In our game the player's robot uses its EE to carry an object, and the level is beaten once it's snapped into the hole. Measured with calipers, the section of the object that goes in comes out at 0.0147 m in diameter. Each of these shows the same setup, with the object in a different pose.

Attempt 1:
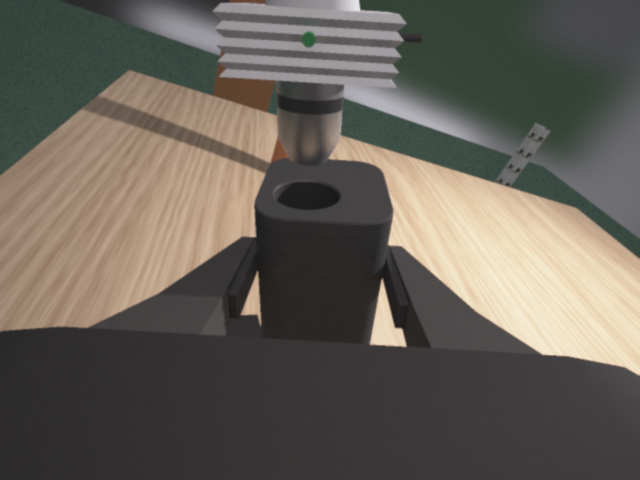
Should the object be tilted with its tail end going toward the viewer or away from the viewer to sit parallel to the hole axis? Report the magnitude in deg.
0.0°
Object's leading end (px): [308, 158]
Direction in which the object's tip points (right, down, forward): [-0.05, 0.83, 0.55]

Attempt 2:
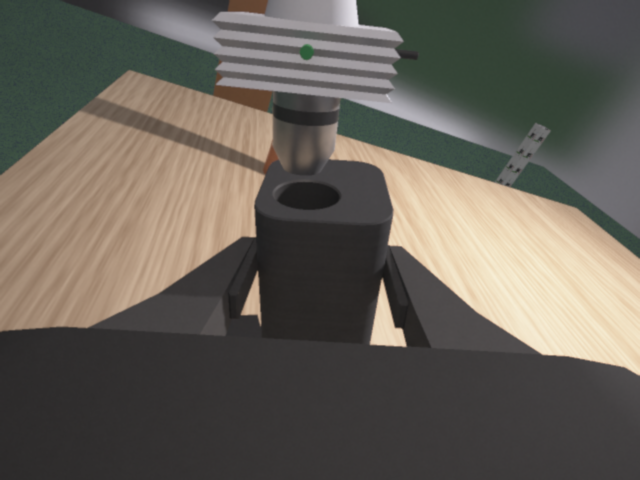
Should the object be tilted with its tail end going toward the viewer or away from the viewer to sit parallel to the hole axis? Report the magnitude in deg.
Toward, 0.8°
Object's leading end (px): [302, 168]
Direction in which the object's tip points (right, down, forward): [-0.09, 0.84, 0.53]

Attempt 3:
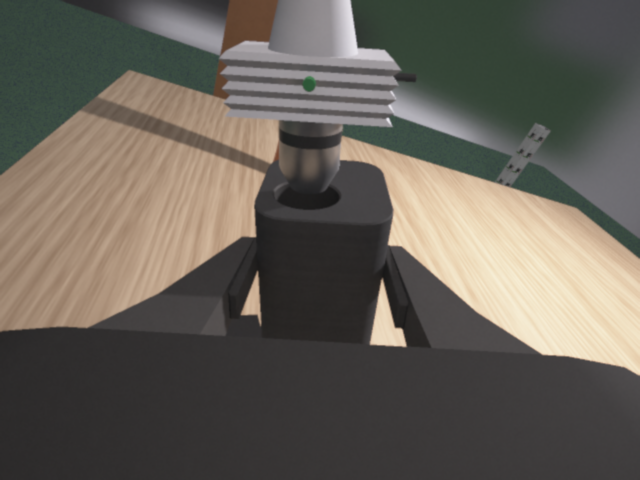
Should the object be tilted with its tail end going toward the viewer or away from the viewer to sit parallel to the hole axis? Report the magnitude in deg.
Away, 0.6°
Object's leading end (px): [308, 185]
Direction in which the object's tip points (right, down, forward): [-0.05, 0.83, 0.56]

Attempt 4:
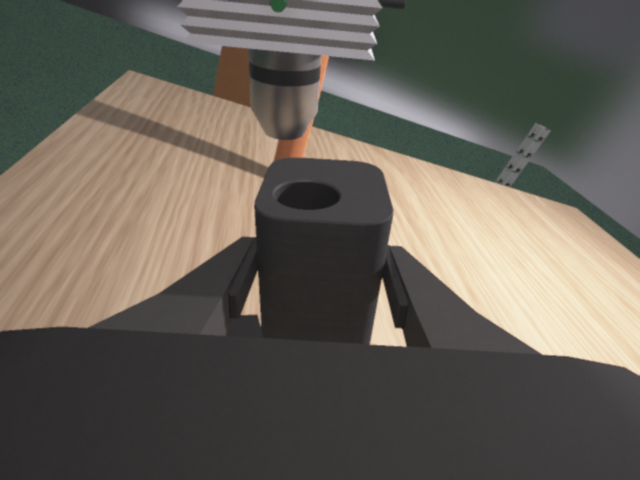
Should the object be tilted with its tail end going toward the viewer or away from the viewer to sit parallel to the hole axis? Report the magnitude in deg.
Away, 5.8°
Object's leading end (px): [284, 131]
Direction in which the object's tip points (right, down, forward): [-0.08, 0.77, 0.63]

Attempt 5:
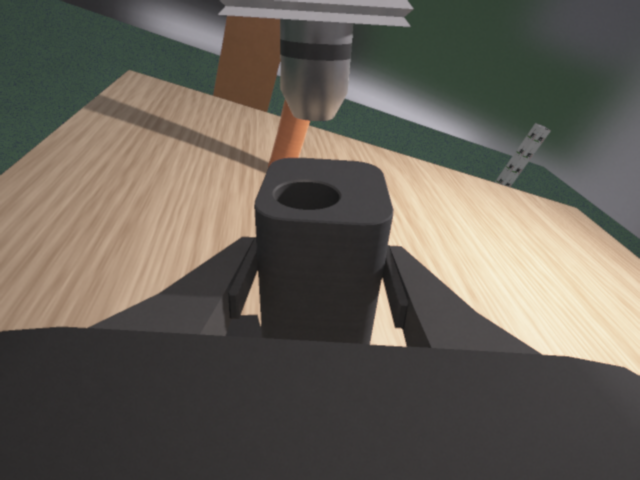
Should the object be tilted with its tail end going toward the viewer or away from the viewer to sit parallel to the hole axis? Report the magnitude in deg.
Toward, 0.2°
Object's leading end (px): [313, 115]
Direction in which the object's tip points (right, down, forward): [-0.05, 0.84, 0.55]

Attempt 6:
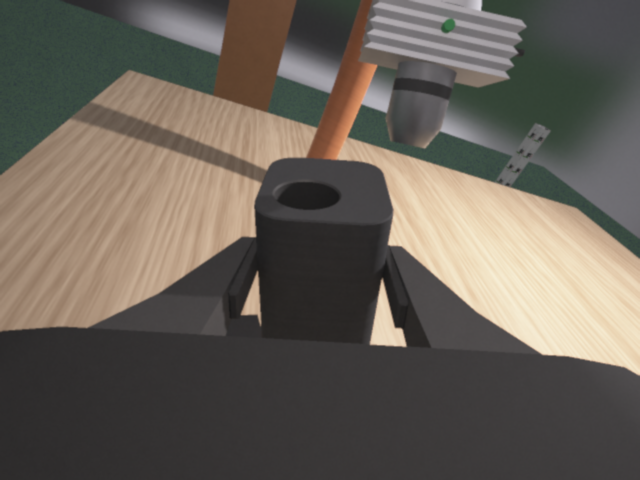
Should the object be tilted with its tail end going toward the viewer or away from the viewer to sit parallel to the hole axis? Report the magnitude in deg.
Toward, 16.5°
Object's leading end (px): [407, 144]
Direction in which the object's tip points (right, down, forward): [-0.20, 0.94, 0.30]

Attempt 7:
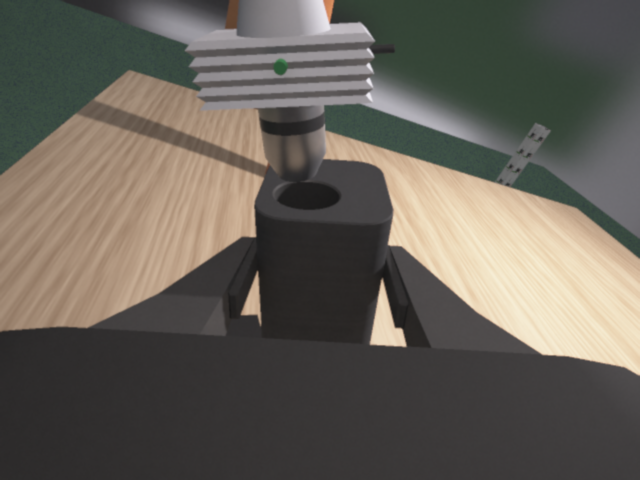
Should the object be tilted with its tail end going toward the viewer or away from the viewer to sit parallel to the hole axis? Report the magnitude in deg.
Away, 2.3°
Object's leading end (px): [297, 173]
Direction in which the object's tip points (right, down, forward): [0.05, 0.81, 0.59]

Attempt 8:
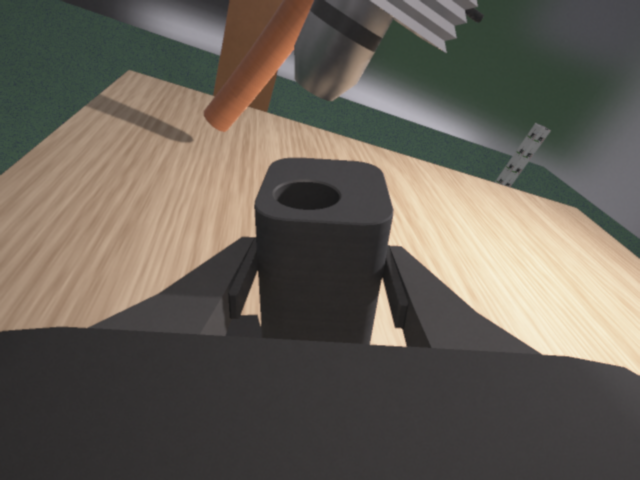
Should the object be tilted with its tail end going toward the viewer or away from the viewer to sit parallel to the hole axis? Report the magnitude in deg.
Away, 2.6°
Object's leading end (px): [313, 88]
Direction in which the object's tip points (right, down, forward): [-0.48, 0.71, 0.51]
